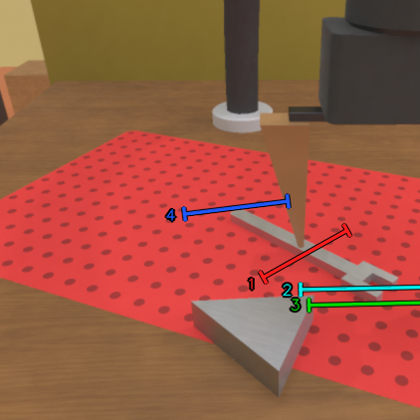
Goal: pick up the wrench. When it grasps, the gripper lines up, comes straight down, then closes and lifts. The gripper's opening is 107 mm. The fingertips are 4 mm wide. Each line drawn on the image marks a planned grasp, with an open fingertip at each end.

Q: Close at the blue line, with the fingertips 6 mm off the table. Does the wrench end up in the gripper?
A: No.
